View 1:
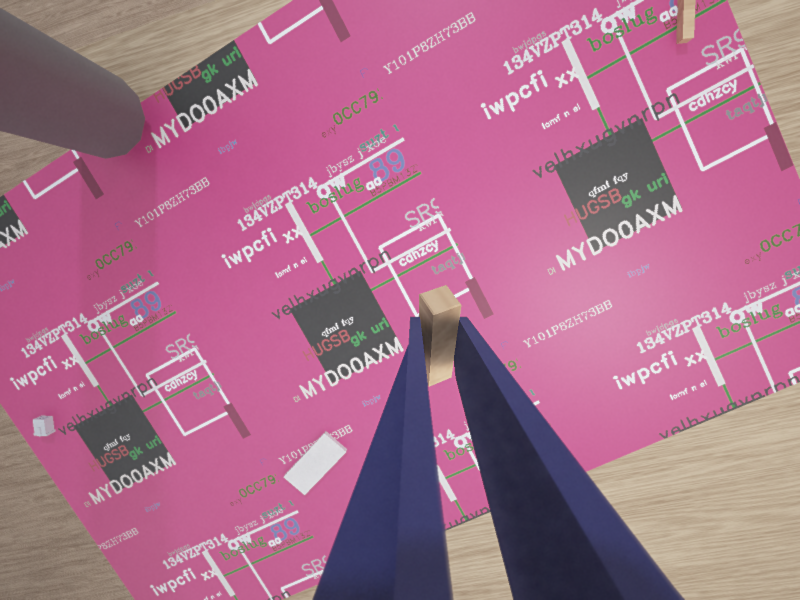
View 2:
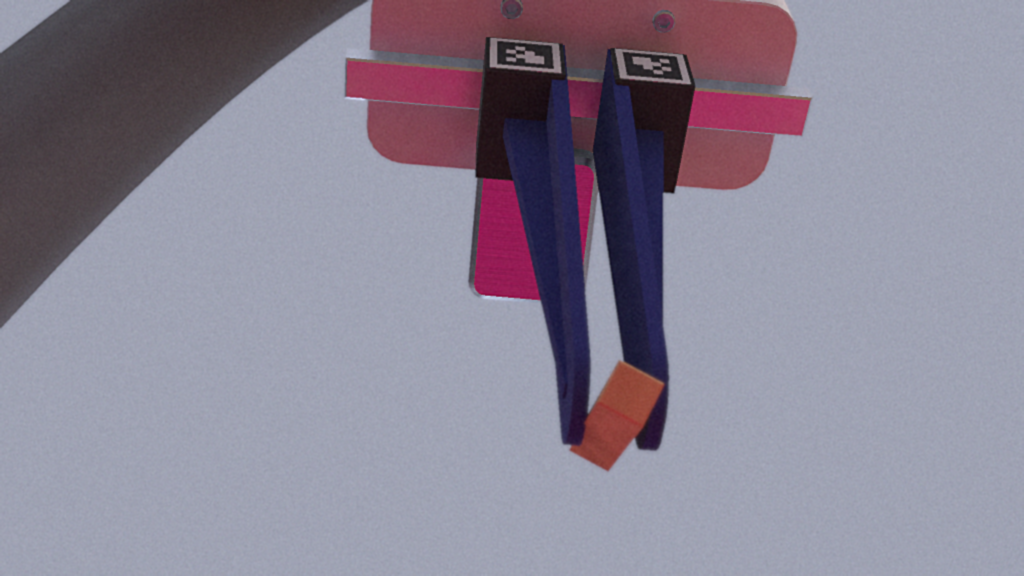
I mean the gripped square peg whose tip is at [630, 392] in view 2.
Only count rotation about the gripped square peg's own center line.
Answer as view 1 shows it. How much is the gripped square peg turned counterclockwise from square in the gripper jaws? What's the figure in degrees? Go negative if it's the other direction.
25
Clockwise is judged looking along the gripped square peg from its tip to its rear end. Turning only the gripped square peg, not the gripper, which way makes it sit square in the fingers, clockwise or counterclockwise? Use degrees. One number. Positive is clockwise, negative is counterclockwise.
-25
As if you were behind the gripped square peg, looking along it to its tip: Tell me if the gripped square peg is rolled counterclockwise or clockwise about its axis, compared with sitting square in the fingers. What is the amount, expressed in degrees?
counterclockwise, 25 degrees
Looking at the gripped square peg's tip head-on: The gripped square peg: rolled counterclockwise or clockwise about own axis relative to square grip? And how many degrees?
clockwise, 25 degrees
